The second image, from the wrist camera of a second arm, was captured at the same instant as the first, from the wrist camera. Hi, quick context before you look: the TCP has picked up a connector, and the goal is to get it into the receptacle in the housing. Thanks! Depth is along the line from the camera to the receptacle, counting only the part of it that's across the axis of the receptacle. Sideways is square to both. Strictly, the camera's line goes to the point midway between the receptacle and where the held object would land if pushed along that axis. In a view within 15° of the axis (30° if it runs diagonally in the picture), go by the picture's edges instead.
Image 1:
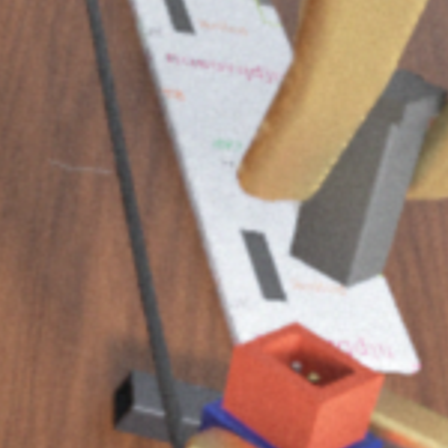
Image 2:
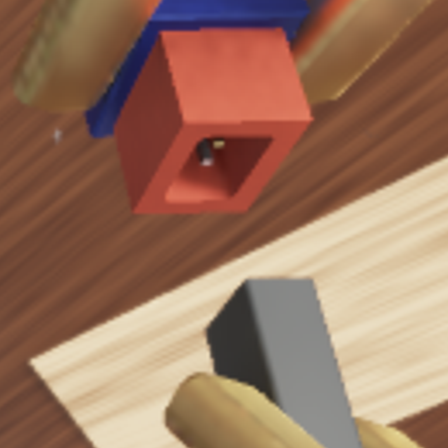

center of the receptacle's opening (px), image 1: (307, 359)
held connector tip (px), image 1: (333, 266)
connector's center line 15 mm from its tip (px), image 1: (371, 123)
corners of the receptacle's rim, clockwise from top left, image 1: (259, 348), (296, 332), (358, 371), (319, 389)
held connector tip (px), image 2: (256, 302)
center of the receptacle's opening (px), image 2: (217, 169)
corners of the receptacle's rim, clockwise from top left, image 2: (200, 137), (276, 135), (232, 200), (161, 201)
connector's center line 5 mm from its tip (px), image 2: (272, 365)
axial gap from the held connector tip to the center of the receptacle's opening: 11.7 mm
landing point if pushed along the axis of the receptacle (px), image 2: (219, 168)
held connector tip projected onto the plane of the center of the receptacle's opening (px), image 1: (308, 361)

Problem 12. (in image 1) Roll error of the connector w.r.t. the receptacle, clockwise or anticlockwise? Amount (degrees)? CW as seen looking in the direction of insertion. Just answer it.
0 degrees

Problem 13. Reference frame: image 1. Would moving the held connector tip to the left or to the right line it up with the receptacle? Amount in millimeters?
left, 0.1 mm

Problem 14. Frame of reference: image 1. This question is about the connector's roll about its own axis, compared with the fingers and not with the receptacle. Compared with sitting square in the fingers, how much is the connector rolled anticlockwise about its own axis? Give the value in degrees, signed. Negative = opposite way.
30

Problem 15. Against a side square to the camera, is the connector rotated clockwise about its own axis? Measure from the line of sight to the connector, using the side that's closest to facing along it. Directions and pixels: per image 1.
yes

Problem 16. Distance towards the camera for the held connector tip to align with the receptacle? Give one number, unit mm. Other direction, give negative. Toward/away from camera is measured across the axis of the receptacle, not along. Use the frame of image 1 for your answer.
-0.2
